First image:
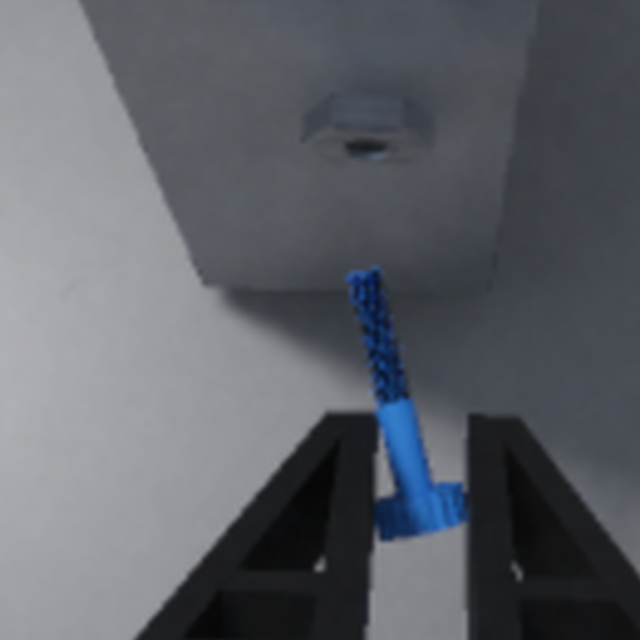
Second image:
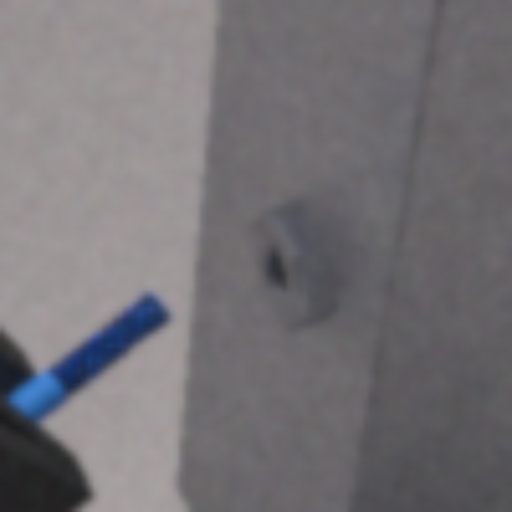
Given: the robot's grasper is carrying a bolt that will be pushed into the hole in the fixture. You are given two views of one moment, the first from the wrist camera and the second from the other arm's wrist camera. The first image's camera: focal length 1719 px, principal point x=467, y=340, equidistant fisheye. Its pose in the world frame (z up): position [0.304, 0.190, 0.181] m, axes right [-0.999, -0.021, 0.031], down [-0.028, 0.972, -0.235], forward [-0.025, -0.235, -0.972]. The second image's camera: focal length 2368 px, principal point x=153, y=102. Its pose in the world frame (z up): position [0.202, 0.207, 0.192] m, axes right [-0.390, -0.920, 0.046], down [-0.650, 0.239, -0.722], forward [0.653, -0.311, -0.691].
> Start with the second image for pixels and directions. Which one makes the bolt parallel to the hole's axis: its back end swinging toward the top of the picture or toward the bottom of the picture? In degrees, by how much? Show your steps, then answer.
Tip at x=160, y=305
10 mm back along its center line: x=57, y=385
If it were straight, that would be at x=37, y=341
The difference has a component of 47.8 px toward the bottom of the picture
At about 13.45 px/mm, that's 47.8 / 13.45 = 3.6 mm
Its back end leans asin(3.6 / 10) = 21° that way, so its tip points toward the top of the picture
Answer: up, 21 degrees
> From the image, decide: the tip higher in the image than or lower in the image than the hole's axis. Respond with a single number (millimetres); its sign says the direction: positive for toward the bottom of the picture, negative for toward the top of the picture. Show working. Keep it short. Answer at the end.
Tip at x=160, y=305, hole at x=276, y=272
Gap along the axis ≈ 9.7 mm
Pushed straight in, it lands at x=276, y=272
Its miss has a component of 0.0 px toward the bottom of the picture
Scale that way ≈ 13.0 px/mm
Offset = 0.0 / 13.0 = 0.0 mm
Answer: 0.0
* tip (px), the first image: x=363, y=271
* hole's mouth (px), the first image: x=368, y=150
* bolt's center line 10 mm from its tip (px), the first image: x=393, y=401
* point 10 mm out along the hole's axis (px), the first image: x=363, y=275
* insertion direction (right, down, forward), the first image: [0.02, -0.97, 0.24]
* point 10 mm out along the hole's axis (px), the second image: x=156, y=306
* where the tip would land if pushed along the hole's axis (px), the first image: x=368, y=150
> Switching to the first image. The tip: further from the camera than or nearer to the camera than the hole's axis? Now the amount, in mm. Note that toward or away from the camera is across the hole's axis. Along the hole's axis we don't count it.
0.0 mm
